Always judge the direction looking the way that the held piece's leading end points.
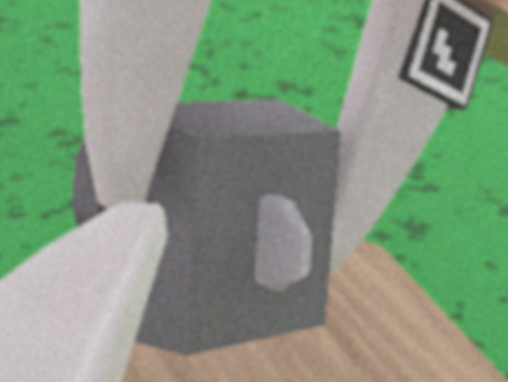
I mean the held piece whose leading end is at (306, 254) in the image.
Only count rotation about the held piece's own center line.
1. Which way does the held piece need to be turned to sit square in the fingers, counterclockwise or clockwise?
Counterclockwise
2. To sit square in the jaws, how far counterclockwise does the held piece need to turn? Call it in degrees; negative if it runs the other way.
19.6
